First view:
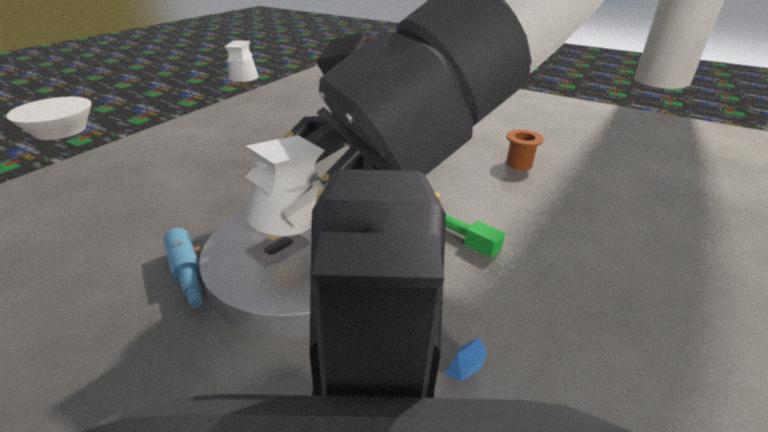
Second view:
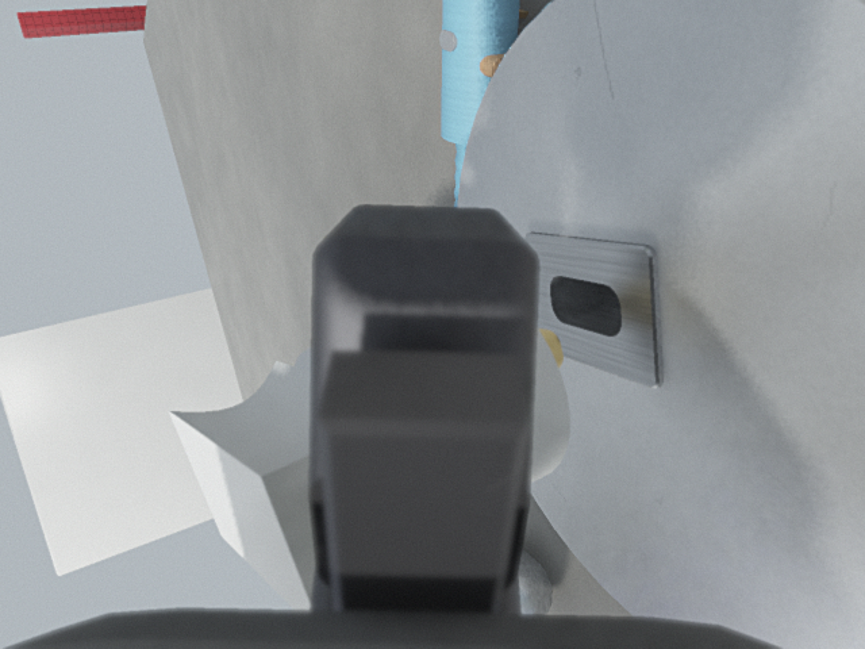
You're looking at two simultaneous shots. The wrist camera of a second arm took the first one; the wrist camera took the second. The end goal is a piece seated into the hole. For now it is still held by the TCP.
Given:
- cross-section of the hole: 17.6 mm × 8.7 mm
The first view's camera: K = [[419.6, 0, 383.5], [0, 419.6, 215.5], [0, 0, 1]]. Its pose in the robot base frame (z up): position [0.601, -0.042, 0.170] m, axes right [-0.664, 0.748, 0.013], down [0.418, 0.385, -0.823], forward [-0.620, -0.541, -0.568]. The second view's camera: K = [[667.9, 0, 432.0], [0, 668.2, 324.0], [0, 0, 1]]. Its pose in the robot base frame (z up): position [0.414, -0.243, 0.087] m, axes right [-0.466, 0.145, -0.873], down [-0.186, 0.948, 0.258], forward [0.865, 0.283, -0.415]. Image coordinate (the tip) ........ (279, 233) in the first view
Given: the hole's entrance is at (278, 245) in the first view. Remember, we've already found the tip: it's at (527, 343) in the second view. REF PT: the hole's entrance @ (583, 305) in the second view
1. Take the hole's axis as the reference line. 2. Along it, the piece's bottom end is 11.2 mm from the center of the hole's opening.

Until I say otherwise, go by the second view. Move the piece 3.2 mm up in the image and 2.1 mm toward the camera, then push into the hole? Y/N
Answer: No. Swing the piece's rear end 9° up in the image and 7° away from the camera, pivoting on its tip. Twist it 2° clockwise, as seen from its rear end. Then make that move, and slide it straight in.
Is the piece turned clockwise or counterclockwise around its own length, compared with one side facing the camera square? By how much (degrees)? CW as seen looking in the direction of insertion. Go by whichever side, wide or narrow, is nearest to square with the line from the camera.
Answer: Clockwise, 27°
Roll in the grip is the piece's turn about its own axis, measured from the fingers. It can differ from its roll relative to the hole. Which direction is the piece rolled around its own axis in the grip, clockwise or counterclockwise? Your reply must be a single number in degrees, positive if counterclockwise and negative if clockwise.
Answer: 23
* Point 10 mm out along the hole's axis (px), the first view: (276, 231)
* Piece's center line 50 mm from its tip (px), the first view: (286, 150)
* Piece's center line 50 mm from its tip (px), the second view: (245, 507)
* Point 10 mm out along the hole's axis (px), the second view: (534, 320)
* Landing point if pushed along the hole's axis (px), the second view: (582, 325)
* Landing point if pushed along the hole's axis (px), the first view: (281, 249)
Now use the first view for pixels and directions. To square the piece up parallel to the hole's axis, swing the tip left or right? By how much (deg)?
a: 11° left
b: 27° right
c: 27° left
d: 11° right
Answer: d
